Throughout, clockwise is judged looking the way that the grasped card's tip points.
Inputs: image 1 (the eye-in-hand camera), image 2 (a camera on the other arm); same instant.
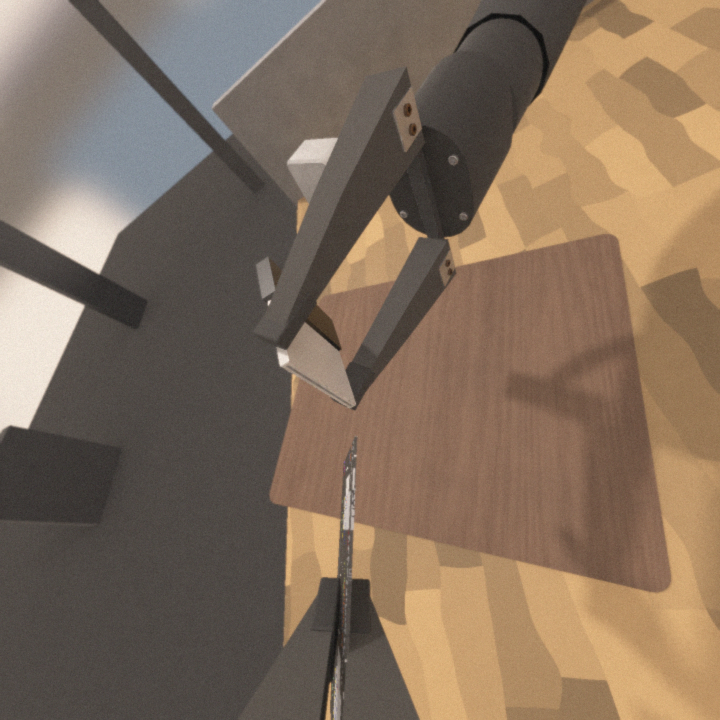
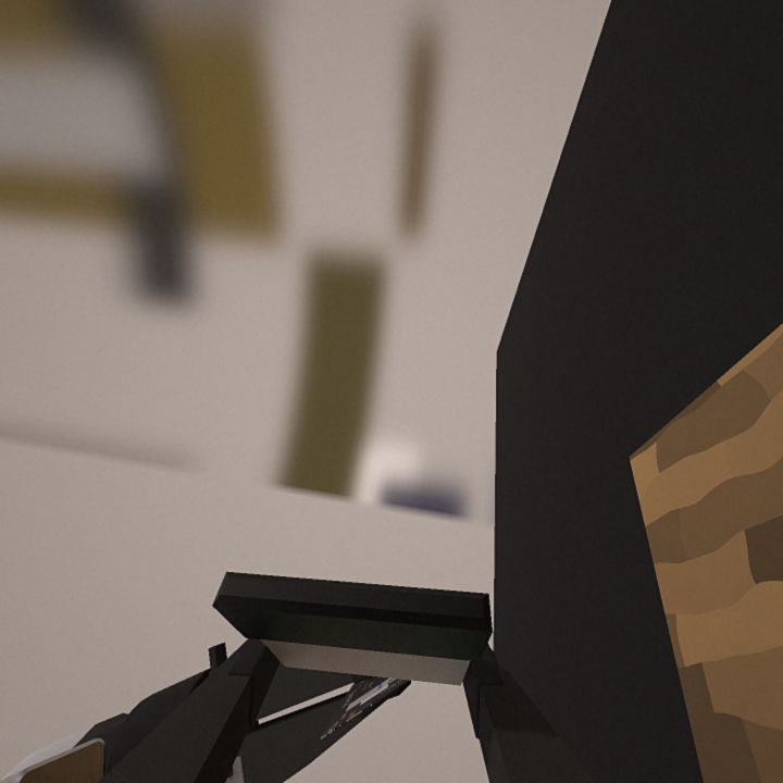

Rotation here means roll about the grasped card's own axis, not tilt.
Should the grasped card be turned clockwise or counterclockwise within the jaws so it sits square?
counterclockwise

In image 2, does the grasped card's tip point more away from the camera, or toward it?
toward

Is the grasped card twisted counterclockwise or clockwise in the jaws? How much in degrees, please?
clockwise, 7°
